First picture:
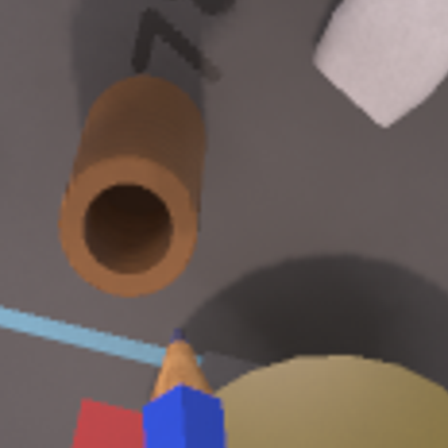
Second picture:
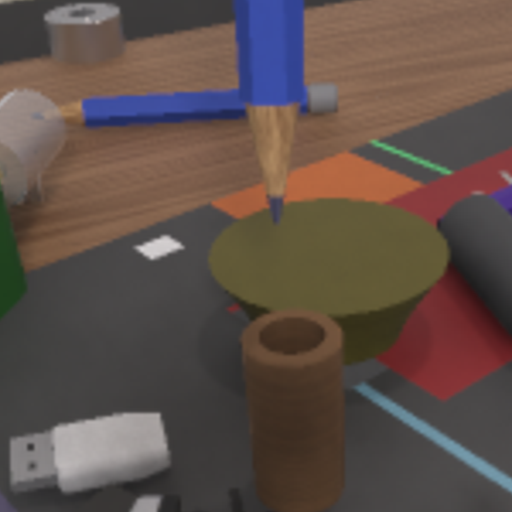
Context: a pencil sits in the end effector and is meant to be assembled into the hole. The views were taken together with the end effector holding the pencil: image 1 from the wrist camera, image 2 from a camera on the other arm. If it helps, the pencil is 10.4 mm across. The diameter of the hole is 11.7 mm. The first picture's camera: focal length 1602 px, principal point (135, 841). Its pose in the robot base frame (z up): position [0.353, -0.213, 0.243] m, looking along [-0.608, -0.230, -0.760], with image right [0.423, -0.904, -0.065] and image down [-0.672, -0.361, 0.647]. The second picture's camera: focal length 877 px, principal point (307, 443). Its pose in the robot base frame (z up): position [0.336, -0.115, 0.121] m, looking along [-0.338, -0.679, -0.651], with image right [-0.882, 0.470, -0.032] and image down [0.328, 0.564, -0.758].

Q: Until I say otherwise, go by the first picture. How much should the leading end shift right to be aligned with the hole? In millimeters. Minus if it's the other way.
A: -8.1

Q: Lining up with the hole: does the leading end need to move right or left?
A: left

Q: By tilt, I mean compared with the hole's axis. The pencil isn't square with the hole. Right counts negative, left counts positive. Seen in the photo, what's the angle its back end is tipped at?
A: -5.7°

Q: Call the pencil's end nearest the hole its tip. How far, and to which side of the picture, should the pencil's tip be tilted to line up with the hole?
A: 5.7° to the right

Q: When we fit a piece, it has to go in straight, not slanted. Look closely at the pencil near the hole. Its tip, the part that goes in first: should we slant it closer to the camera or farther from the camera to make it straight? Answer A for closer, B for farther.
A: B

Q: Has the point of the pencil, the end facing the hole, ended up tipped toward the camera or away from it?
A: Toward the camera

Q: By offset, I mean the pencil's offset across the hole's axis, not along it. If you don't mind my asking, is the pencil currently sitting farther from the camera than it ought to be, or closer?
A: farther

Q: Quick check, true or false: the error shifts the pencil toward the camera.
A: False

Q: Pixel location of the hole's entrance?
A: (127, 229)

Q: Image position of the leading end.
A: (177, 331)

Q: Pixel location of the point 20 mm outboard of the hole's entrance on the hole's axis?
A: (116, 289)

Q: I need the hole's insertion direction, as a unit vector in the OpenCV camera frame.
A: [0.07, -0.65, 0.76]

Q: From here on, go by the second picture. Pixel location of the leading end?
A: (276, 223)

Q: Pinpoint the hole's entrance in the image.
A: (292, 335)

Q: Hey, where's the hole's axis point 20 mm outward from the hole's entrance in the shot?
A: (286, 230)

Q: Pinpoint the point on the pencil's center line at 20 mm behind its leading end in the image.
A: (272, 99)

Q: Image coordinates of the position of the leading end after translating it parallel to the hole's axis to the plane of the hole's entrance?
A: (281, 307)

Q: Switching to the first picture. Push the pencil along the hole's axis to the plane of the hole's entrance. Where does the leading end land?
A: (183, 279)
